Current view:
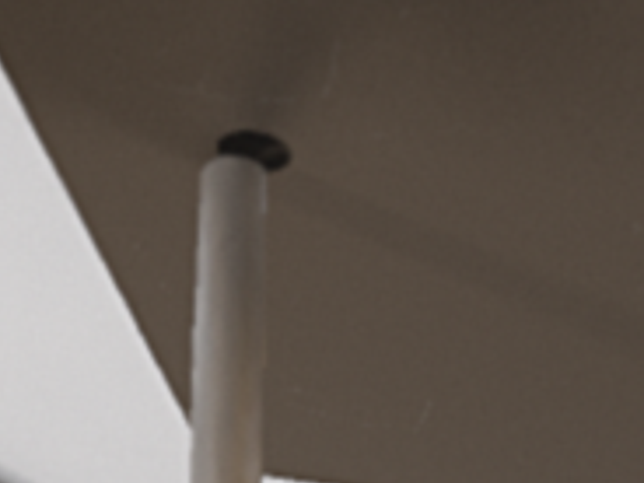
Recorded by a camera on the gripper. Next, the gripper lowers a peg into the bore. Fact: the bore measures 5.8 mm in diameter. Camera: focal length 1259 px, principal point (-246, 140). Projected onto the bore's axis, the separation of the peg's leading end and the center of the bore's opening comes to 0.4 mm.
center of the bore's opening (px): (253, 152)
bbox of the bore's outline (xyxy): [216, 130, 292, 173]
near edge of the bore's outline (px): (258, 131)
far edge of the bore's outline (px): (249, 171)
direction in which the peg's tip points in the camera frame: [0.22, -0.82, 0.52]
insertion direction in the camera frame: [0.36, -0.79, 0.49]
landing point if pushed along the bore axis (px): (234, 162)
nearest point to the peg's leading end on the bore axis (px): (253, 155)
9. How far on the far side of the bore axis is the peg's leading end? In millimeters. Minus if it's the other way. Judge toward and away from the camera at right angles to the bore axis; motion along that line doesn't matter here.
+2.0
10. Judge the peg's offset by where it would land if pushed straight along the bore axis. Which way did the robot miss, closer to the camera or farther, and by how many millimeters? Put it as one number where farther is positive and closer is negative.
+2.0 mm
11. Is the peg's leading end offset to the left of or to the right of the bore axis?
left
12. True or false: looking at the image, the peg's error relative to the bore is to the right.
False
